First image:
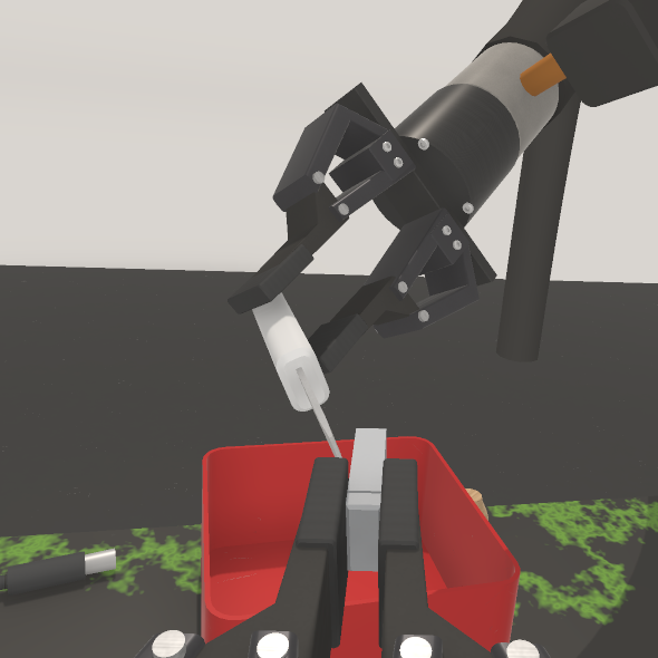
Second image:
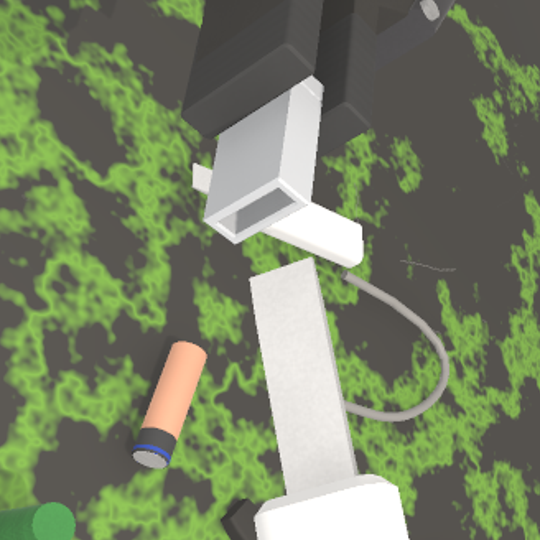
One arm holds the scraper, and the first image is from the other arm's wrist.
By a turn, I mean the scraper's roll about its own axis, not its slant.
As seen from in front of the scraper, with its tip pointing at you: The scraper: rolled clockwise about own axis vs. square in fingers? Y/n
Yes

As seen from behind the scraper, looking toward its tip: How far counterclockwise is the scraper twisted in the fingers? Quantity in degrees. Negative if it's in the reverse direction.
17

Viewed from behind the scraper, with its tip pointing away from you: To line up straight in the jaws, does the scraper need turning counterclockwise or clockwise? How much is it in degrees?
Clockwise, 17°

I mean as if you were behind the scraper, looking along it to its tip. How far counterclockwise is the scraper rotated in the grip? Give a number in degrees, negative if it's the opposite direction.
17
